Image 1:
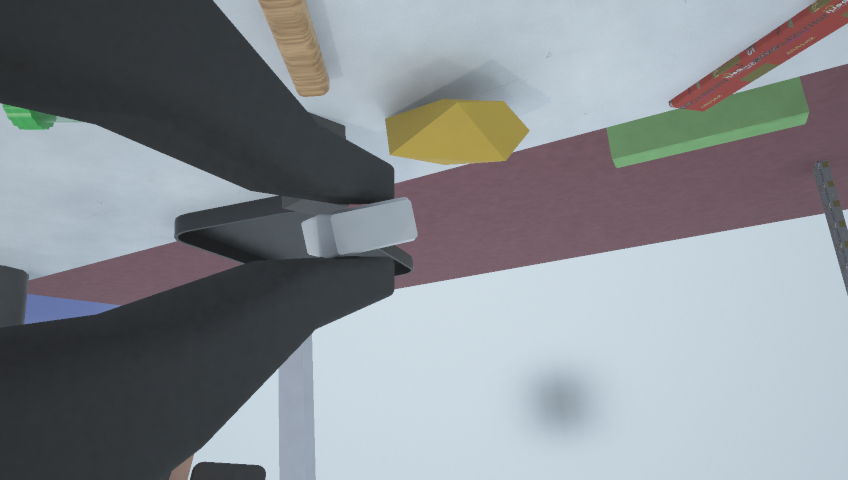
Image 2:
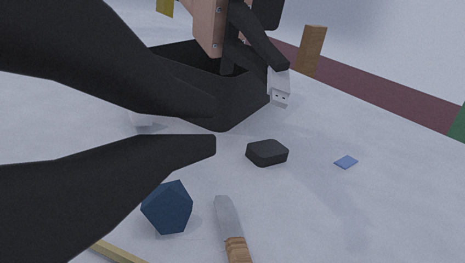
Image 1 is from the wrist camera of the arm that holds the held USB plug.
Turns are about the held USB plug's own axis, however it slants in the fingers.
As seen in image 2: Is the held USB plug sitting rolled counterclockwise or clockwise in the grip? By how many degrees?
12.3° clockwise
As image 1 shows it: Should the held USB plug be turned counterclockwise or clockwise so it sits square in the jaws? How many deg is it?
12.3° clockwise
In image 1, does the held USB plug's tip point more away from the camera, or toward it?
Away
